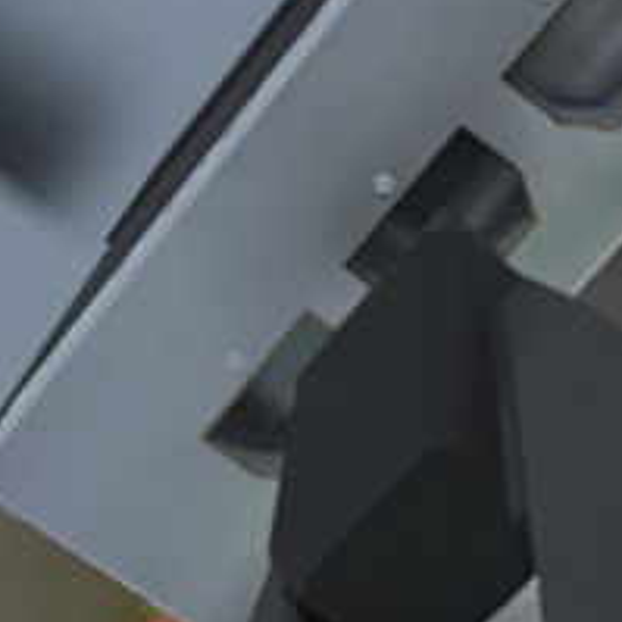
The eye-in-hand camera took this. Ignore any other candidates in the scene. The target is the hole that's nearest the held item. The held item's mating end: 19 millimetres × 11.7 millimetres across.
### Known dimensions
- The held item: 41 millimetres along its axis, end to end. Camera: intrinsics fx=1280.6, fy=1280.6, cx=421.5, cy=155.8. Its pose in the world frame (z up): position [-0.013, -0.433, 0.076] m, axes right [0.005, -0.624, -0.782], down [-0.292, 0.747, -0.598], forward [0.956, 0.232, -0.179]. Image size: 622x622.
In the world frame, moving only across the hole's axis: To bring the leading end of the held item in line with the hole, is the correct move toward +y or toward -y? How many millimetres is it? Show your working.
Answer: Move to the right ≈ 2.2 mm, along [0.00, -0.64, -0.77]
Move further from the camera ≈ -4.1 mm, along [0.00, 0.77, -0.64]
y: 2.2 × -0.64 + -4.1 × 0.77 = -4.6 mm
Answer: -y, 4.6 mm

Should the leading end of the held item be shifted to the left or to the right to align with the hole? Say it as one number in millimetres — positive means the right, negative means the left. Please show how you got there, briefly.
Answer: Tip at (430, 302), hole at (449, 232)
Gap along the axis ≈ 9.5 mm
Pushed straight in, it lands at (429, 268)
Its miss has a component of 20.0 px to the left
Scale that way ≈ 9.12 px/mm
Offset = 20.0 / 9.12 = 2.2 mm
Answer: 2.2

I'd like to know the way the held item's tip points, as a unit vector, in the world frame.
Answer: [1.00, -0.05, 0.05]

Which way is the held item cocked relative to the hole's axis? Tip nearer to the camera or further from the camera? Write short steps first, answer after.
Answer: Tip at (430, 302)
30 mm back along its center line: (432, 474)
If it were straight, that would be at (430, 452)
The difference has a component of 22.8 px further from the camera
At about 10.96 px/mm, that's 22.8 / 10.96 = 2.1 mm
Its back end leans asin(2.1 / 30) = 4° that way, so its tip points nearer to the camera
Answer: nearer

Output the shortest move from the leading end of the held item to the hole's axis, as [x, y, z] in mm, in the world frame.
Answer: [0.0, -4.6, 1.0]

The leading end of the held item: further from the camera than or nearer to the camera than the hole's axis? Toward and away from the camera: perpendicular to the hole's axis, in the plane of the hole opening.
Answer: further

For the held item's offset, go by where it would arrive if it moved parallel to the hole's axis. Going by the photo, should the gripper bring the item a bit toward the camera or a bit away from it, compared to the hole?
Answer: A bit toward the camera, 4.1 mm.
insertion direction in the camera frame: [0.01, -0.29, 0.96]
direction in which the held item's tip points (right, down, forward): [0.00, -0.36, 0.93]
